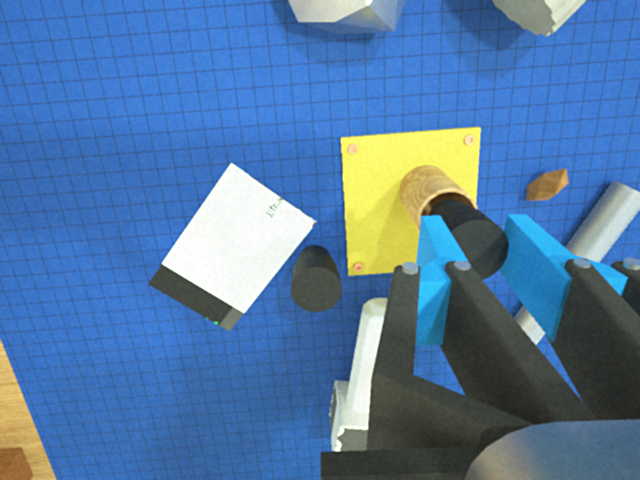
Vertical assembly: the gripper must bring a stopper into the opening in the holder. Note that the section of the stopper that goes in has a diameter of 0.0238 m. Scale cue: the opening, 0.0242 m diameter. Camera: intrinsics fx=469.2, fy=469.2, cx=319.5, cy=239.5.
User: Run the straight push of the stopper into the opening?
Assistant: Yes. It's lined up and straight, so slide it straight in.
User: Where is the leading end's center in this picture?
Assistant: (447,218)
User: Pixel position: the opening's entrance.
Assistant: (447,218)
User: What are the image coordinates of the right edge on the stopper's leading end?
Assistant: (467,218)
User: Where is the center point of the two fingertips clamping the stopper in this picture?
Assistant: (469,242)
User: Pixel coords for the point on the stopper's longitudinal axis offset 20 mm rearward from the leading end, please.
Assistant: (461,236)
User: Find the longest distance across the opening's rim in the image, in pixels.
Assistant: 57
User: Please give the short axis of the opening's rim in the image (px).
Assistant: 49
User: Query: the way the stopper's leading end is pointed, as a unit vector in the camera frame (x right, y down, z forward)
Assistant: [-0.03, -0.39, 0.92]
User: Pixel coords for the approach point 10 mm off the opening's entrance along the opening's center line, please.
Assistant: (454,226)
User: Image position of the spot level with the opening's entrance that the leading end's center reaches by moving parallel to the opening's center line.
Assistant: (447,218)
